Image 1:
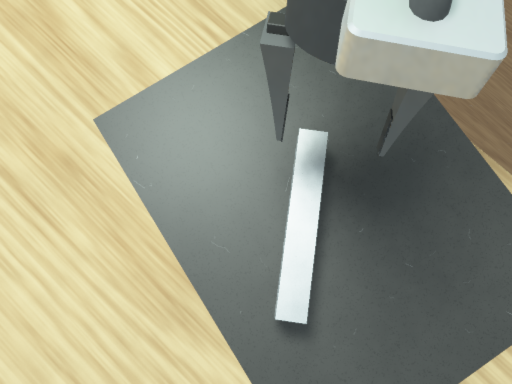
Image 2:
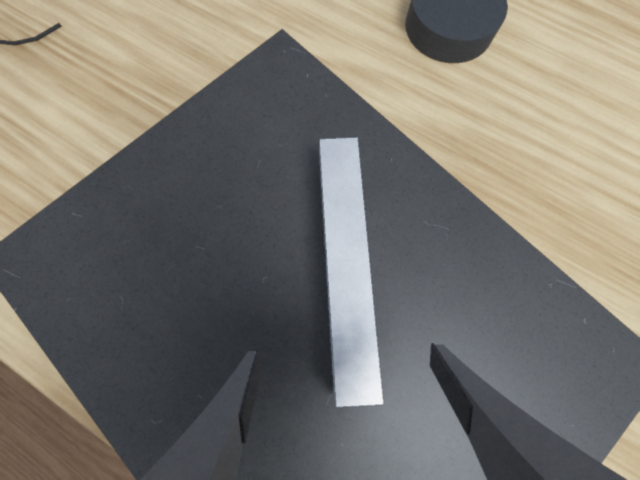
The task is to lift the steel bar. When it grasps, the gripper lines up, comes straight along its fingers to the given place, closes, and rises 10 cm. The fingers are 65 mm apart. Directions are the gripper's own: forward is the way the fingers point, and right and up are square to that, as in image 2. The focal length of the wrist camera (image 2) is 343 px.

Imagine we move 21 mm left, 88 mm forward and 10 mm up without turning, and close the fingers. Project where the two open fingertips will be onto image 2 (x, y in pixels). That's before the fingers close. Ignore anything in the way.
(246, 263) and (350, 260)

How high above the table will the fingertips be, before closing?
7 mm

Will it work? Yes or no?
No

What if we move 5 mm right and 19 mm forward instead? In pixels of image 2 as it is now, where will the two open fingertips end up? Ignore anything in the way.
(279, 333) and (427, 328)

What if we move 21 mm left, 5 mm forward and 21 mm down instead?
(215, 401) and (372, 395)

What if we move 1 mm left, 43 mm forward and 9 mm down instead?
(271, 325) and (398, 321)

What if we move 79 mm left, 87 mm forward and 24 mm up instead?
(149, 245) and (256, 241)
